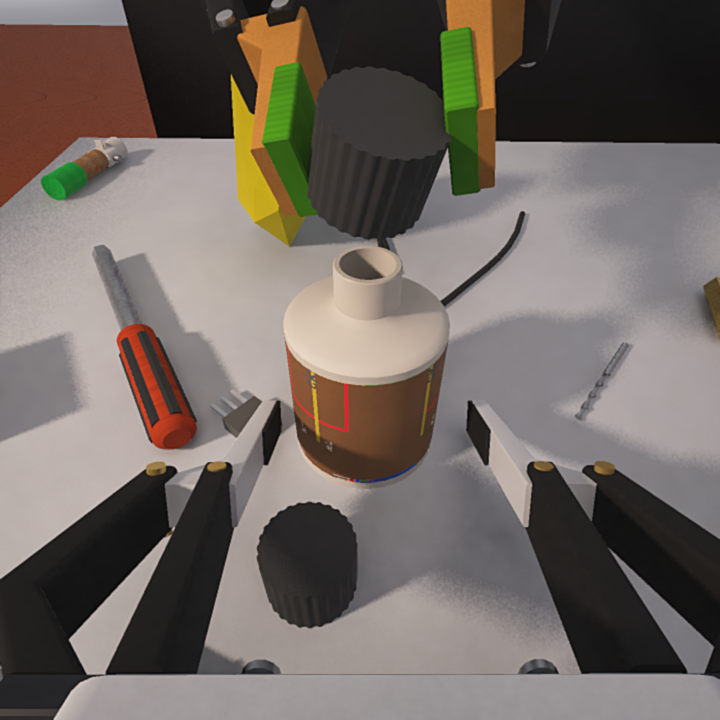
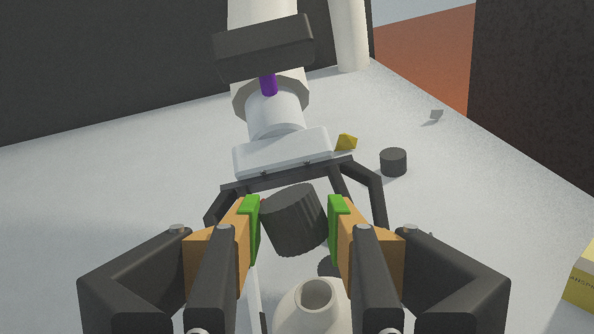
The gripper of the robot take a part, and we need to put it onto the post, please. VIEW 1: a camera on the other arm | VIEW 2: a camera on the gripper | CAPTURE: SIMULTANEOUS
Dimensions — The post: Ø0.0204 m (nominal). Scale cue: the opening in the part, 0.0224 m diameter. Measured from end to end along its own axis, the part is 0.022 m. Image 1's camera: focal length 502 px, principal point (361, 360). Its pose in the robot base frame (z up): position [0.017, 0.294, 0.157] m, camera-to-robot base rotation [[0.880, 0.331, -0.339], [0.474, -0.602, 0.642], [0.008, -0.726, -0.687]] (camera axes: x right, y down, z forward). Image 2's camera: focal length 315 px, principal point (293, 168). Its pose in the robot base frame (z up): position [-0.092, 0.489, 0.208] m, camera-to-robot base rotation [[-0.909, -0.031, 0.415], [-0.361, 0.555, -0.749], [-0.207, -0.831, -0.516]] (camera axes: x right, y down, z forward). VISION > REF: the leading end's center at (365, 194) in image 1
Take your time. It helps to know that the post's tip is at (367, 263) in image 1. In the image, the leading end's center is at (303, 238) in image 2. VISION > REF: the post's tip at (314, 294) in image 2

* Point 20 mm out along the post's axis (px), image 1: (369, 198)
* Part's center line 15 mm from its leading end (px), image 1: (379, 141)
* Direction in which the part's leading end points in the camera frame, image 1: [-0.19, 0.47, 0.86]
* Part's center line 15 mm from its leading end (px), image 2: (290, 211)
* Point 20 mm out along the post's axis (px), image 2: (307, 266)
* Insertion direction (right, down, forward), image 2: [0.21, 0.83, 0.52]
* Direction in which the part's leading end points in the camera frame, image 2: [0.40, 0.89, 0.22]
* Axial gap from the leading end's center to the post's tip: 26 mm
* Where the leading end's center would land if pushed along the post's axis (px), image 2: (313, 275)
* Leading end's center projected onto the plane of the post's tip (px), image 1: (364, 285)
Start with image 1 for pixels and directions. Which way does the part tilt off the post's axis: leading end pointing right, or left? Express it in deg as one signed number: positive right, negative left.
-11
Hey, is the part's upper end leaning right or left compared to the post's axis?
Right
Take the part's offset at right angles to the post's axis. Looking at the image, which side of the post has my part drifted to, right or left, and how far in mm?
Left, 1 mm
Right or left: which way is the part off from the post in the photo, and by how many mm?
Left, 1 mm
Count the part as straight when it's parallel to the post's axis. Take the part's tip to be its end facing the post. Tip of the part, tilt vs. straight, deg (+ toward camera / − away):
-18°
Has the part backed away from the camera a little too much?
No
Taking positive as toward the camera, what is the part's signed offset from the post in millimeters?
+11 mm
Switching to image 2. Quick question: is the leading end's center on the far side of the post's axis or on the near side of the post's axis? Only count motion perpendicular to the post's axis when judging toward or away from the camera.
Far side
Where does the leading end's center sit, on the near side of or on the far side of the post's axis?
Far side
